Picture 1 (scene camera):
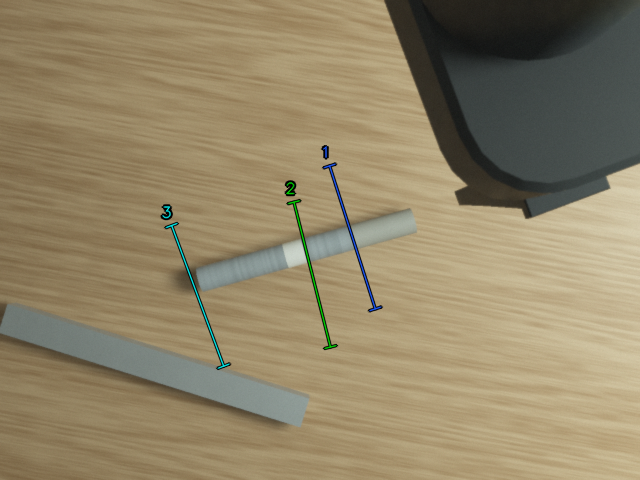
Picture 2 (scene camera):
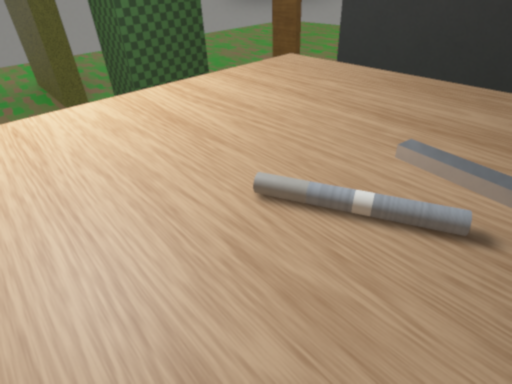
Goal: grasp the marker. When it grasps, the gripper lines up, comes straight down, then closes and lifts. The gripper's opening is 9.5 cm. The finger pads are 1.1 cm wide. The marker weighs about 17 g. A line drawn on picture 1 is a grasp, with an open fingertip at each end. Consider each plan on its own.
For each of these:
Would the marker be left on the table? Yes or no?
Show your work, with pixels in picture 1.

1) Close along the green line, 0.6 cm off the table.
Open fingertips: (293, 202) and (330, 347)
Way in: clear.
The fingers overlap it by 1.0 cm from their tips.
Width at the pads: 1.5 cm
Once gripped, the pads press on it head-on.
Weight: about 17 g
Center of mass: (307, 249), 0.1 cm horizontally from the middle of where it's gripped
The pads can hold that.
Answer: No

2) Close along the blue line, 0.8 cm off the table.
Open fingertips: (329, 165) and (375, 308)
Way in: clear.
The fingers overlap it by 0.8 cm from their tips.
Width at the pads: 1.5 cm
Once gripped, the pads press on it about 5° from head-on.
Weight: about 17 g
Center of mass: (307, 249), 3.0 cm horizontally from the middle of where it's gripped
The pads can hold that.
Answer: No
